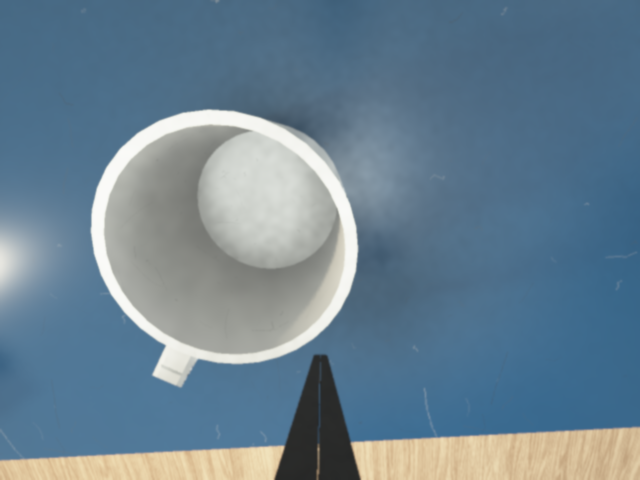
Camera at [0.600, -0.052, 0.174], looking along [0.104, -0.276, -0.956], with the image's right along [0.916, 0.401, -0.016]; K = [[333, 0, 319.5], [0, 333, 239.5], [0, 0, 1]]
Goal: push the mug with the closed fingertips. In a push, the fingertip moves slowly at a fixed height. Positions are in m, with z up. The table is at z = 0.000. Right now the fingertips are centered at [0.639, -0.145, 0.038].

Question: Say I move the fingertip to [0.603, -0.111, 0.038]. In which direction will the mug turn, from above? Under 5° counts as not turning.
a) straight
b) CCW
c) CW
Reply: a
